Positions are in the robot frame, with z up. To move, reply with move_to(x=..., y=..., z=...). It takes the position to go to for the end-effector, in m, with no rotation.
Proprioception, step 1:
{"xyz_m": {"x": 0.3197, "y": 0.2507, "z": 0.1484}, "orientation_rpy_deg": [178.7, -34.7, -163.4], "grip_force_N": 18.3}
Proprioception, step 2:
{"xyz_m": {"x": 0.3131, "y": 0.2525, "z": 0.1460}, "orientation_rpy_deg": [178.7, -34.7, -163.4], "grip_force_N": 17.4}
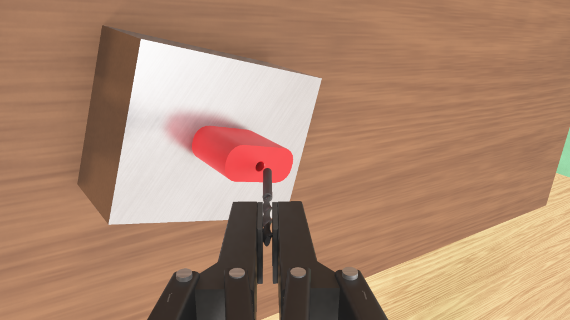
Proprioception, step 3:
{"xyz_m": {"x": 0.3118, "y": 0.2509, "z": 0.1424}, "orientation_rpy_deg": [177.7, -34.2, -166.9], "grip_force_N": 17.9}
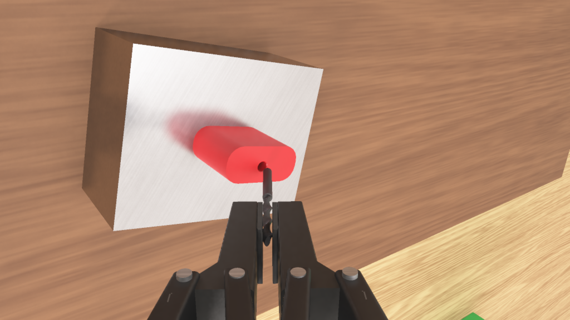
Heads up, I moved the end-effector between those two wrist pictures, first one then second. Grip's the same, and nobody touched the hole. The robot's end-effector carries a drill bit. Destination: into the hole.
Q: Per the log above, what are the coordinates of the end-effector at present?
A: {"x": 0.3118, "y": 0.2509, "z": 0.1424}
